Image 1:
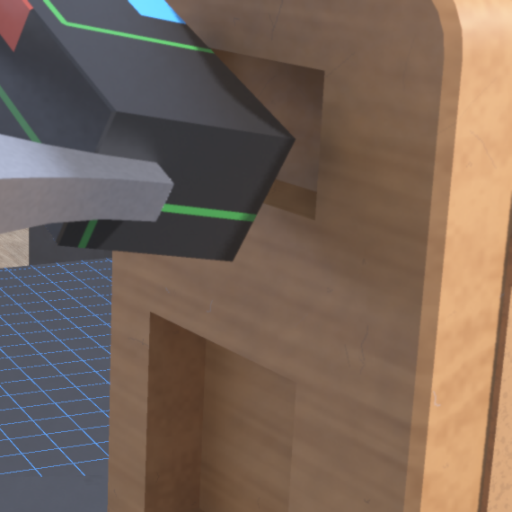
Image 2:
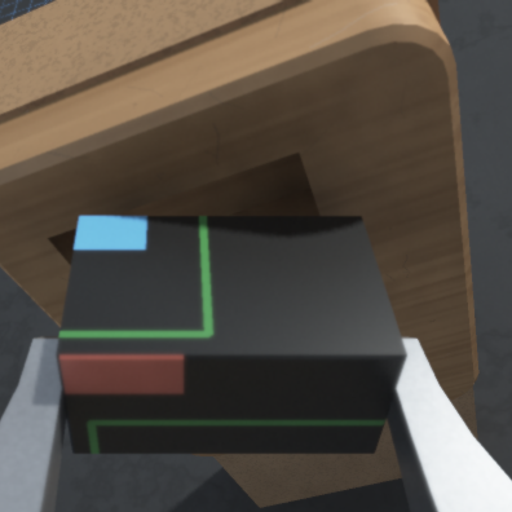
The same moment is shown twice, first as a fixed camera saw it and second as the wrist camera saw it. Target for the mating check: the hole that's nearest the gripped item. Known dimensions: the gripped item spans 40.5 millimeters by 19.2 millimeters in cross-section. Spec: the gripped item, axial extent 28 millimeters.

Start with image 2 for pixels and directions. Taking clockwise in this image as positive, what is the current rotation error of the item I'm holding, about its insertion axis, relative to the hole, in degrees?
+22°
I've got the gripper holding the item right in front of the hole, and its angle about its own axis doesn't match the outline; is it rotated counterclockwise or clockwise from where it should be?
It's rotated 22° clockwise from where it should be.
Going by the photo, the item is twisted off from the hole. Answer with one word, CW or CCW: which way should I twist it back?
CCW
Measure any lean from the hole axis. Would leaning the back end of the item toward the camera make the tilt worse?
Yes
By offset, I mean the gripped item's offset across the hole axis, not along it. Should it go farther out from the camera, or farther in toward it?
Farther out from the camera, 2.5 mm.
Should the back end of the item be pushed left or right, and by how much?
Right, 3°
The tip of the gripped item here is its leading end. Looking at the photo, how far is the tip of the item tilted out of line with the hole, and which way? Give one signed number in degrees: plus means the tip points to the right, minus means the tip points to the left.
3°
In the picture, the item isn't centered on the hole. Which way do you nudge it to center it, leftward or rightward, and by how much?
Leftward, 3.7 mm
